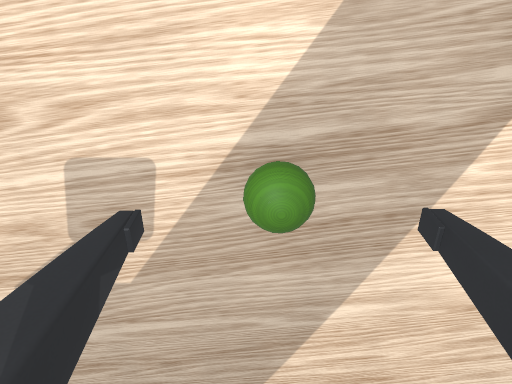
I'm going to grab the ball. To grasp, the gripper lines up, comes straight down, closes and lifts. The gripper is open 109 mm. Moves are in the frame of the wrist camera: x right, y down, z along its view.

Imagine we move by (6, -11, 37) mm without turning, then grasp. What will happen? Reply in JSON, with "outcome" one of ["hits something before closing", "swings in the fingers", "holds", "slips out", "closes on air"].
{"outcome": "holds"}

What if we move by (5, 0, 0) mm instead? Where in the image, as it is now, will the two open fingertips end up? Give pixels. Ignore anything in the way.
(156, 220) and (432, 218)

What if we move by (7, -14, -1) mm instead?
(158, 184) and (437, 183)
